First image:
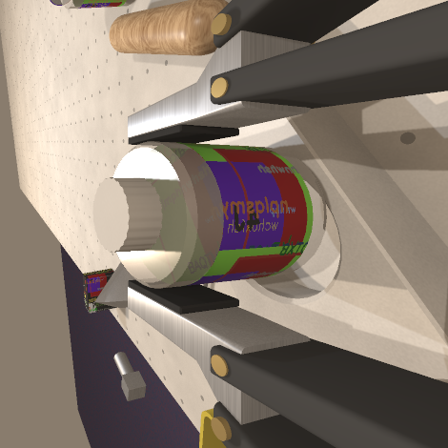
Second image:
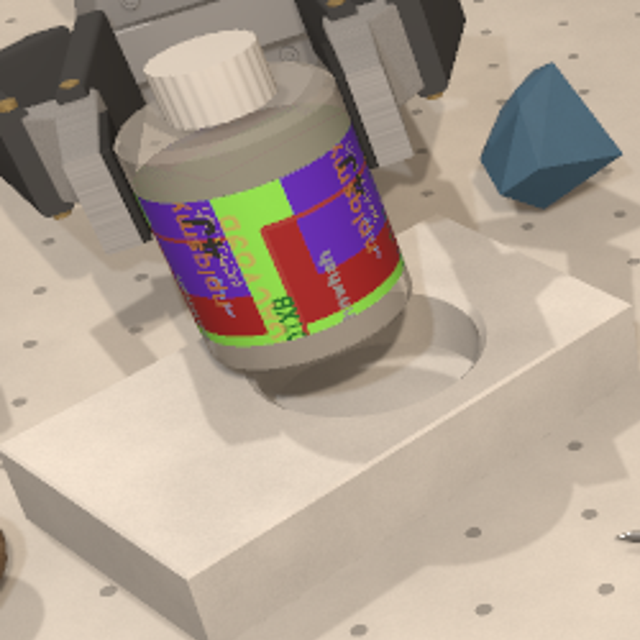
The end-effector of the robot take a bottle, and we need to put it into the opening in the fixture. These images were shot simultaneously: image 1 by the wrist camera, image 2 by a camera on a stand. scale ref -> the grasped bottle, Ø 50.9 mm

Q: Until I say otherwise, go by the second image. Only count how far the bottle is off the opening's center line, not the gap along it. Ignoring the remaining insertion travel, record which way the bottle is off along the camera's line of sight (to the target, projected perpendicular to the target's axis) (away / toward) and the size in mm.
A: Away, 4.5 mm

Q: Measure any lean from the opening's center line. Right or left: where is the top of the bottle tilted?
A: left

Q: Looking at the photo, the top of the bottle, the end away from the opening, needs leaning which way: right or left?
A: right

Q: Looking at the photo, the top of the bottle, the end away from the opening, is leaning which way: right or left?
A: left

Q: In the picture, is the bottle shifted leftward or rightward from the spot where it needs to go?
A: It's shifted leftward.

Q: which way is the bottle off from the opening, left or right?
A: left

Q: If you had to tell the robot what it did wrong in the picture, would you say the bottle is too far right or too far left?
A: I'd say it's too far left.

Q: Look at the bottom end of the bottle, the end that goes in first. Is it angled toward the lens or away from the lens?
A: toward

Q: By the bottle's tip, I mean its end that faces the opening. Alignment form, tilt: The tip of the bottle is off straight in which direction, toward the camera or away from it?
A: The tip is off straight by 7.4° toward the camera.

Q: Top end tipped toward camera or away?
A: away
